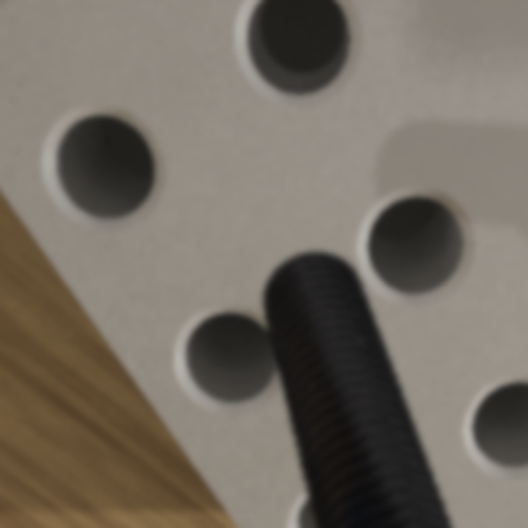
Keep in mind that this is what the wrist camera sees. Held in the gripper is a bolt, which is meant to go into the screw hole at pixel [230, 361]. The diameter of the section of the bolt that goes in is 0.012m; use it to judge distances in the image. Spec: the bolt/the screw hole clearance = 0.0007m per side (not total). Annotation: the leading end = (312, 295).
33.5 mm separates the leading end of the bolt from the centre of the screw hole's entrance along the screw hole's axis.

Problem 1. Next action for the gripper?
Swing the bolt's back end 9° left and 17° up in the image, pivoting on its leading end. Shift the bolt 12.1 mm left and 17.1 mm down in the image. Then slide it straight in.
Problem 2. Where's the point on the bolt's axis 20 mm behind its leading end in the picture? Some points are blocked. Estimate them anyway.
(343, 397)
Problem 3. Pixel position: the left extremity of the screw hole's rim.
(183, 361)
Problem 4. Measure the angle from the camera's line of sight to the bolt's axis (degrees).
31
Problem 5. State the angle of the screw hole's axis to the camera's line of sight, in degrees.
17
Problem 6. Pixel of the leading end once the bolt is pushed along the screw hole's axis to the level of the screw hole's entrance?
(313, 238)
